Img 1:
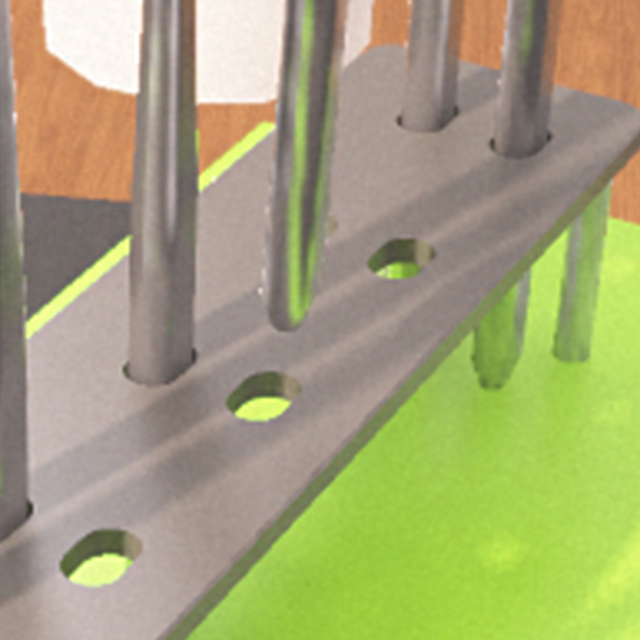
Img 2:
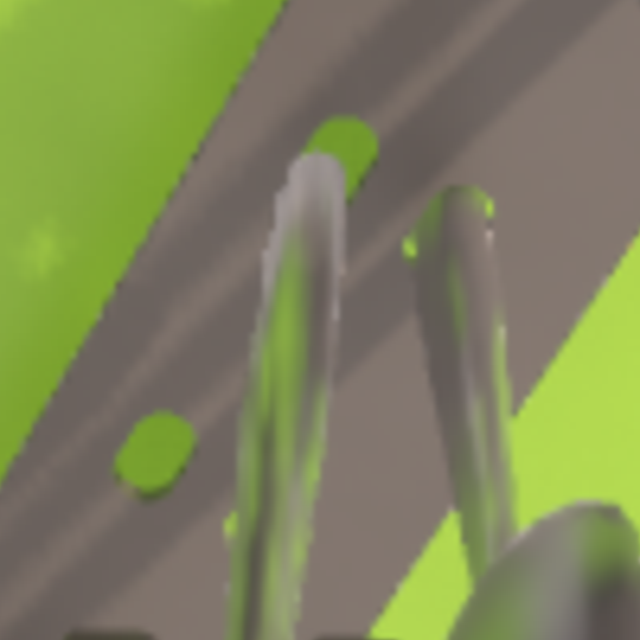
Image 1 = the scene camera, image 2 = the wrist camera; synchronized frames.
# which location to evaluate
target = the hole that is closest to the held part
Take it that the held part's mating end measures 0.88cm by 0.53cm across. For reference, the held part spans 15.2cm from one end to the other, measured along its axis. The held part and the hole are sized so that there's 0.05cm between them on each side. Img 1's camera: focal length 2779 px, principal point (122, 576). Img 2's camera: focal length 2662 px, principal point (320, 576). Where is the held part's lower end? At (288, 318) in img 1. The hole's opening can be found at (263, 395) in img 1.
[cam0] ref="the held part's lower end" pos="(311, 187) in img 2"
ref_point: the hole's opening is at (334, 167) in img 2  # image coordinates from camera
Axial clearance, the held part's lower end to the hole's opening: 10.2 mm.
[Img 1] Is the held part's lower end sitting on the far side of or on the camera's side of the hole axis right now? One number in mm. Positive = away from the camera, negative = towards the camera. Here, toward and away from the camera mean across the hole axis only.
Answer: -1.0
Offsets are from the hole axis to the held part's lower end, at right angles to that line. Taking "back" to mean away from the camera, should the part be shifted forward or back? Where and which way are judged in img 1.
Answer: back
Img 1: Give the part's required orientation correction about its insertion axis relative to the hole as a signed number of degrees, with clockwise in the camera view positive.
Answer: 10°
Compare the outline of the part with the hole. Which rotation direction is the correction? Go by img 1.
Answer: Clockwise
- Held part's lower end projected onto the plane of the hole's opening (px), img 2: (311, 154)
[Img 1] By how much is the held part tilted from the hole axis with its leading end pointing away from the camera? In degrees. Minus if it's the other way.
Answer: 1
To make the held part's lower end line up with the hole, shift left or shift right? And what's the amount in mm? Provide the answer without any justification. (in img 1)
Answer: Left, 2.2 mm
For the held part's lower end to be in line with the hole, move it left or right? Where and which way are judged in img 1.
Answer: Left
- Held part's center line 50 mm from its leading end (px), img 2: (289, 379)
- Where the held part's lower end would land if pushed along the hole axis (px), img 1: (284, 401)
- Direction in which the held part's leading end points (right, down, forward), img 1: [-0.04, 0.79, 0.61]
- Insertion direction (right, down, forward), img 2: [0.00, -0.43, 0.90]
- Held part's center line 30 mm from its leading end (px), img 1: (312, 56)
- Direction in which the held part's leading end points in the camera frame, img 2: [0.03, -0.41, 0.91]
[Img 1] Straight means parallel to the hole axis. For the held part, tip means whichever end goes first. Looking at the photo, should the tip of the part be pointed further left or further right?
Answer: It should be pointed further right.
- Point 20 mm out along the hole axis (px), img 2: (335, 234)
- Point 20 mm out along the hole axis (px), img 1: (272, 230)
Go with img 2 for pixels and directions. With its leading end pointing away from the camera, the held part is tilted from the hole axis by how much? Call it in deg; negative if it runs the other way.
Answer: 1
